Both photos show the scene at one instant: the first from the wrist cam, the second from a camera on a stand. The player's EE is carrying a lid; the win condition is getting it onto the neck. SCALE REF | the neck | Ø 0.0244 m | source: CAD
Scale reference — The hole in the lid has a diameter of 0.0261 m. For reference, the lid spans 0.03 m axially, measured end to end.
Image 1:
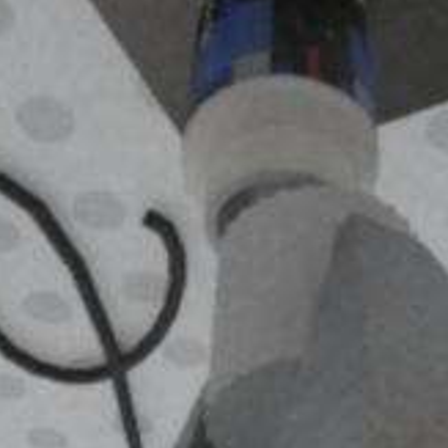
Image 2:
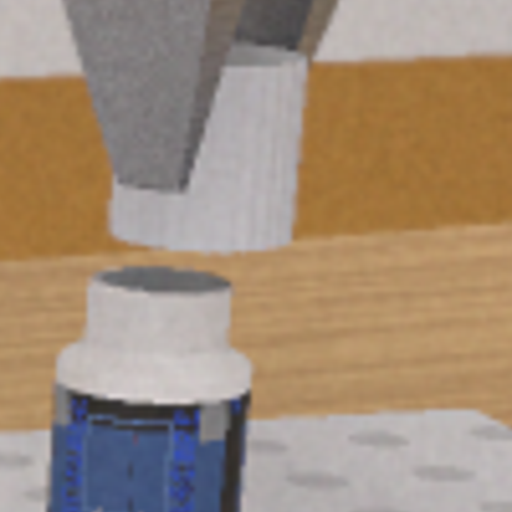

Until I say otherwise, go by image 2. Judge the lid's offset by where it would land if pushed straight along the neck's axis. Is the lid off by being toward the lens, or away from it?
Away from the lens, 1.4 mm.

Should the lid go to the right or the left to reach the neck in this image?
The left

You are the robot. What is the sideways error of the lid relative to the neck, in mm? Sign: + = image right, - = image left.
+6.1 mm
